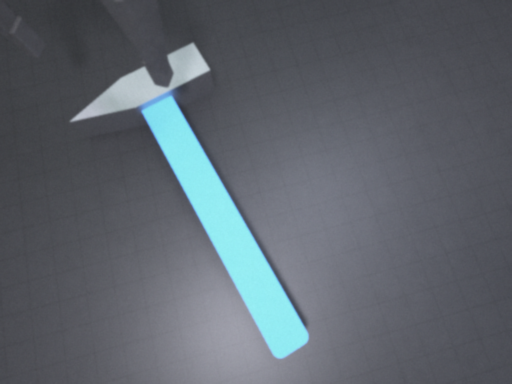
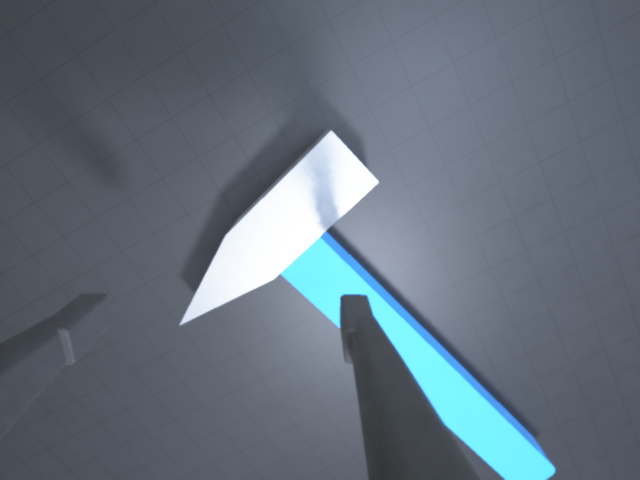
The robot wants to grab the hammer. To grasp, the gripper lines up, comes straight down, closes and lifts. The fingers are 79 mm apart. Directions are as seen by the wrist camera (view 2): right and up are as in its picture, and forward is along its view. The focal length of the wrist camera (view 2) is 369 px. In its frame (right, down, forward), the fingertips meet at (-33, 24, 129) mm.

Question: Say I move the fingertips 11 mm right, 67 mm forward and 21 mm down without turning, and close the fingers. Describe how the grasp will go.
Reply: A finger hits the hammer on the way in.
